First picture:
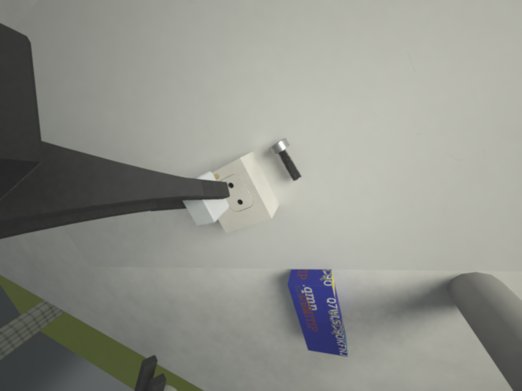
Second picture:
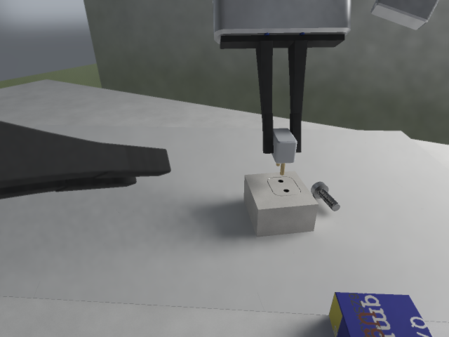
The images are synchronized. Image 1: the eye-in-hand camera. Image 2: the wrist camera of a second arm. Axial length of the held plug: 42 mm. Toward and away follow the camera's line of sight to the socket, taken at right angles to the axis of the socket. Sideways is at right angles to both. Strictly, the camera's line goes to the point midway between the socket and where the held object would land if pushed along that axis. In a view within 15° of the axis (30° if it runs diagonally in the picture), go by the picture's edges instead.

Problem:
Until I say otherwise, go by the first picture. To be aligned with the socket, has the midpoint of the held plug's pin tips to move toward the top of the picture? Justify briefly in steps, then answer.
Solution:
Tip at (222, 185), socket at (235, 193)
Gap along the axis ≈ 11.4 mm
Pushed straight in, it lands at (228, 181)
Its miss has a component of 14.4 px toward the top of the picture
Scale that way ≈ 1.03 px/mm
Offset = 14.4 / 1.03 = 14.0 mm
Answer: no
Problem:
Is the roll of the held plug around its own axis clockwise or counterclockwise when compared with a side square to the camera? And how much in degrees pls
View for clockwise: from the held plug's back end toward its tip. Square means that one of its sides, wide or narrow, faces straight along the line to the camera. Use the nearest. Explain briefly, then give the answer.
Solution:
Across its tip, its midline runs from (216, 173) to (228, 196)
Square to the camera, that would run from (214, 175) to (230, 195)
So it's rolled about 13° clockwise
Answer: clockwise, 13°
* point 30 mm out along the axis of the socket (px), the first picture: (220, 206)
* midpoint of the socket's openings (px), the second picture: (283, 185)
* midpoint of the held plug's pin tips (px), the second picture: (279, 169)
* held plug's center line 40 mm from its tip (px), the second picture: (283, 135)
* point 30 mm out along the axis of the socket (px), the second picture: (286, 160)
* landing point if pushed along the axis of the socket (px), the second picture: (279, 178)
